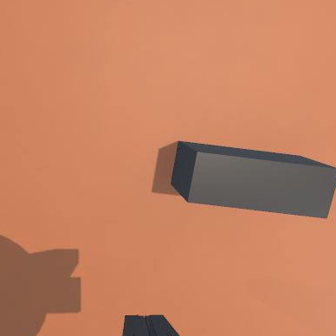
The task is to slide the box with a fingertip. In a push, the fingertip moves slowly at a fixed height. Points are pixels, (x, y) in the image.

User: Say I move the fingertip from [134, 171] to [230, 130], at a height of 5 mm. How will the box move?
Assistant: It slides, and turns clockwise by about 30° (seen from above).
